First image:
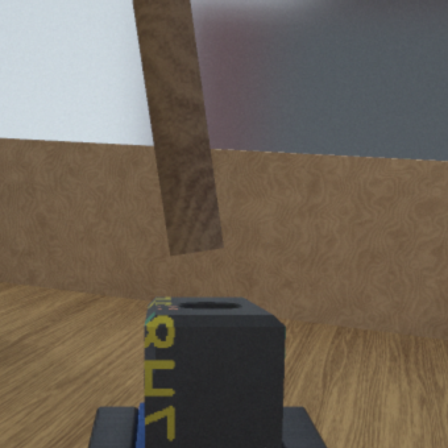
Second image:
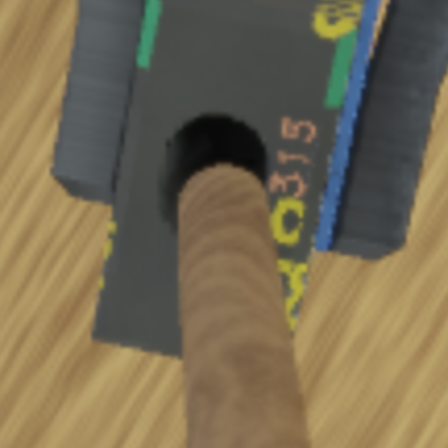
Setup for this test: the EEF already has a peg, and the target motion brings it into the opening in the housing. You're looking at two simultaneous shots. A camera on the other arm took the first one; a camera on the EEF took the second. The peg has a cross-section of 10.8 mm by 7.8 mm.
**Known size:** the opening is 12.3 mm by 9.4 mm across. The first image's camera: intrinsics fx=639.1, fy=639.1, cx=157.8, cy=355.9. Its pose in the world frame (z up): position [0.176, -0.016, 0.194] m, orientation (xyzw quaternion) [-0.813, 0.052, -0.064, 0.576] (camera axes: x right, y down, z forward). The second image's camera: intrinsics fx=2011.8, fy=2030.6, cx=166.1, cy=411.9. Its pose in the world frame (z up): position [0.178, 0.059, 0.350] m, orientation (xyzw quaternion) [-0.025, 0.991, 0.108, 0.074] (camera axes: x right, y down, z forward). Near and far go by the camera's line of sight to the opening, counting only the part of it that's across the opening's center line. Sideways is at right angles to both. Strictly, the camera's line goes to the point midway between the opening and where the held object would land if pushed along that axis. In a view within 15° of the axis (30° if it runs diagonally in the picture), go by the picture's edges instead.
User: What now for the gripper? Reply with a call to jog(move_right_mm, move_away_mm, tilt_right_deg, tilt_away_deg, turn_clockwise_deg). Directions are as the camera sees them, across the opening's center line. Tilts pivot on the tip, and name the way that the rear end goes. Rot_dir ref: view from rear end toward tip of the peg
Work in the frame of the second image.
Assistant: jog(-2.2, -0.8, -9, 1, 9)
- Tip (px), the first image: [196, 252]
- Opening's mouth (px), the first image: [209, 305]
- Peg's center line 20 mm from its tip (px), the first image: [177, 119]
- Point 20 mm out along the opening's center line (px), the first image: [211, 173]
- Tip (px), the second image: [223, 225]
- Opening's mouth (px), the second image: [213, 181]
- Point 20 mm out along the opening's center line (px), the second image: [184, 248]
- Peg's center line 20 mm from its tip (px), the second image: [232, 309]
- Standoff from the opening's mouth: 8.2 mm
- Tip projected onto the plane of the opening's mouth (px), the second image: [233, 199]
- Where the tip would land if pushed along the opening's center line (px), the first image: [196, 304]
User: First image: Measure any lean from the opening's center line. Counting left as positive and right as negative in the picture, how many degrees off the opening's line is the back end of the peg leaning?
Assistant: 9°
